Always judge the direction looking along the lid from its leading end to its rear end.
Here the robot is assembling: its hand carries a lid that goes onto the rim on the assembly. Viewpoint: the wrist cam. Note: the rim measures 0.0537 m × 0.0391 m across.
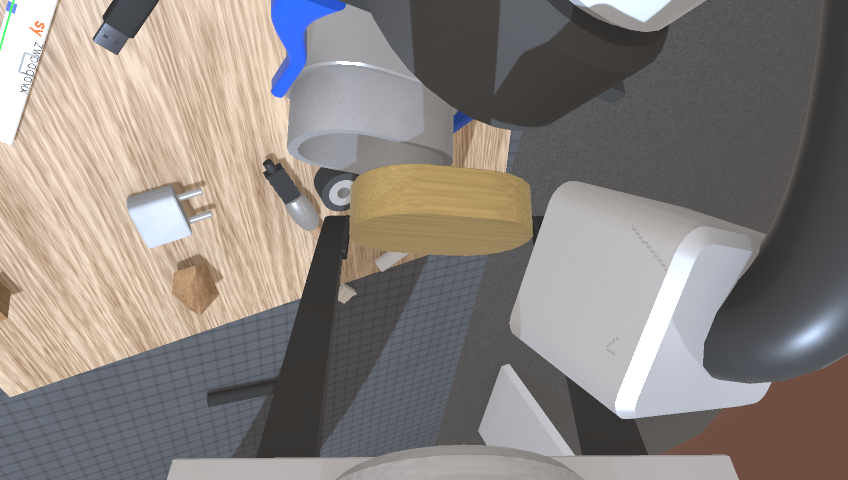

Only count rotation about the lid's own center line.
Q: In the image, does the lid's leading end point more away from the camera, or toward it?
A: away

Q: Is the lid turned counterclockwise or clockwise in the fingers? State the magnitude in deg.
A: counterclockwise, 12°

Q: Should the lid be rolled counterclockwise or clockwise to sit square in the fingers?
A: clockwise
